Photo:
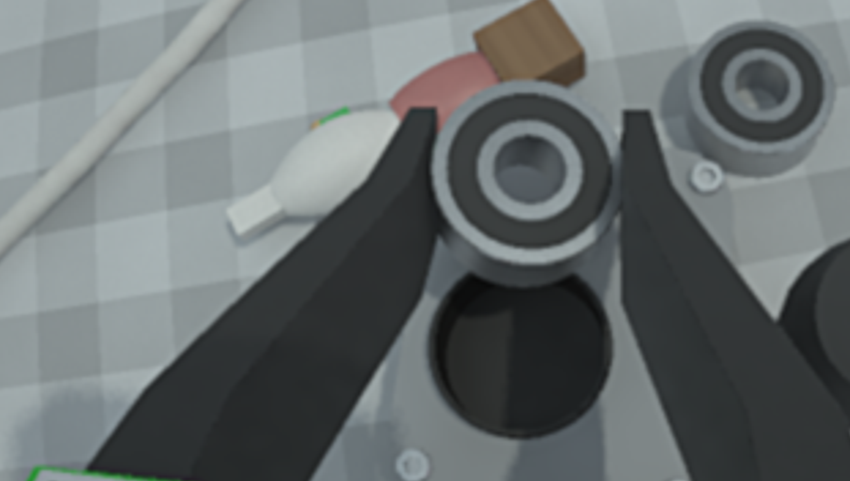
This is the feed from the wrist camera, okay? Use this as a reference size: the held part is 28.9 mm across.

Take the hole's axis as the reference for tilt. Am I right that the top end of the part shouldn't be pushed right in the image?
Yes
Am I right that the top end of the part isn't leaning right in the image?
No
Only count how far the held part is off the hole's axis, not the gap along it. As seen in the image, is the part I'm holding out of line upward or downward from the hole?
upward
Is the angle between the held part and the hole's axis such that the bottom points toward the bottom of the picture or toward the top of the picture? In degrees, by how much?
0°
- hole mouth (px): [519, 344]
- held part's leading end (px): [521, 198]
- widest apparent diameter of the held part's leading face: 181 px
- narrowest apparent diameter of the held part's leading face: 170 px
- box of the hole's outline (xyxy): [434, 261, 605, 430]
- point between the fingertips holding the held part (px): [530, 164]
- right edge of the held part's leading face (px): [610, 202]
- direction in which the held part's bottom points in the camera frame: [-0.17, 0.34, 0.93]
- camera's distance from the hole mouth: 17.2 cm
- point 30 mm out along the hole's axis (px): [500, 307]
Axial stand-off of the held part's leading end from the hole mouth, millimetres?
Unclear from nearly end-on: roughly 12 to 30 mm. A look from the side would help.
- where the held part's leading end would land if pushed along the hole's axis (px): [529, 228]
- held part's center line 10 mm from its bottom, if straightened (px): [515, 177]
